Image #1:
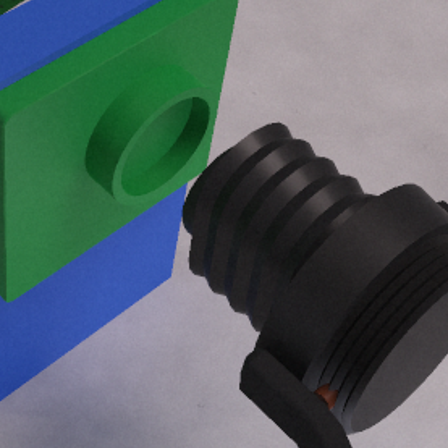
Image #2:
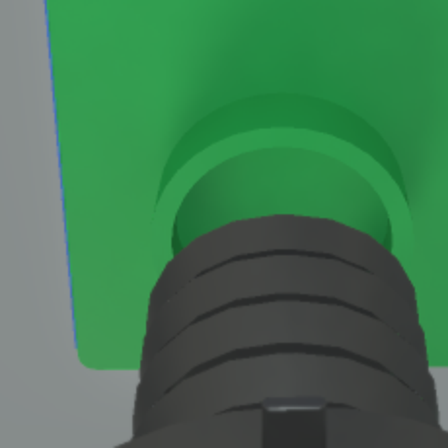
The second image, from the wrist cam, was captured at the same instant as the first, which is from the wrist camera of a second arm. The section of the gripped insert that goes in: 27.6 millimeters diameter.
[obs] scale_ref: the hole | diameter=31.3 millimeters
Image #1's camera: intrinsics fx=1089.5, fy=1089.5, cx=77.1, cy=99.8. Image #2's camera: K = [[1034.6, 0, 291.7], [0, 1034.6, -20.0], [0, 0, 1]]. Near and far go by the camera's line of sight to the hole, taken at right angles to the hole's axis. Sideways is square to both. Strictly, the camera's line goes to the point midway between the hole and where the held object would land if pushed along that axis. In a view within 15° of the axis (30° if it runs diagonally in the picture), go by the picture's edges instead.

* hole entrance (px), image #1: (166,147)
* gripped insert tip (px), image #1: (220,186)
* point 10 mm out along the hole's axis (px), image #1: (193,170)
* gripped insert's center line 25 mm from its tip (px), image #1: (296,249)
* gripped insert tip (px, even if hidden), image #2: (281,347)
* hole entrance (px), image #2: (282,244)
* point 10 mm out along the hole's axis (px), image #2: (282,288)
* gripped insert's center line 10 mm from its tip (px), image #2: (283,408)
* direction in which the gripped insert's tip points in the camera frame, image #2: [-0.03, -0.38, 0.92]
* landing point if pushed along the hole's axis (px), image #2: (281,257)
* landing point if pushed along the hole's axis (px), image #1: (167,141)
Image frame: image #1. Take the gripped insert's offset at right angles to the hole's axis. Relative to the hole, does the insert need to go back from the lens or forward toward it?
Back from the lens, 1.7 mm.
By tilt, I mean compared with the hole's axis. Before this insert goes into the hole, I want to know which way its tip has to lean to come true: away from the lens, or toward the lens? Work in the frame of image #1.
Toward the lens
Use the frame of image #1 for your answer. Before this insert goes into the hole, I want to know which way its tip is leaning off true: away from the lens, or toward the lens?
Away from the lens
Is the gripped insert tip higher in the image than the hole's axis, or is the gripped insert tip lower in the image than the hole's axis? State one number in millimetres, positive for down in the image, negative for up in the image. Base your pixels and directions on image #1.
-1.3
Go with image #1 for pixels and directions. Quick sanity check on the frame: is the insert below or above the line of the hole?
Above
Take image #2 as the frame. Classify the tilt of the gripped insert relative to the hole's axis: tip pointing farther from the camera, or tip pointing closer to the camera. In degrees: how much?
2° closer
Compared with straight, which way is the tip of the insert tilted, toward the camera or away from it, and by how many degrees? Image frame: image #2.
Toward the camera, 2°
